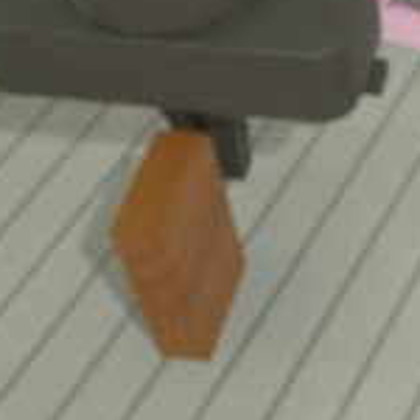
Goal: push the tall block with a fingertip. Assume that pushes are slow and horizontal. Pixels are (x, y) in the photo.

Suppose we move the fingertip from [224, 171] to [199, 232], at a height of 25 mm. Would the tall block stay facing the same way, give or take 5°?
Yes

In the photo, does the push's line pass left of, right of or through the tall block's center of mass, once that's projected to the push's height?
Through it

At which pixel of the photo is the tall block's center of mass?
[184, 249]

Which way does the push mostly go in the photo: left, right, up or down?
down
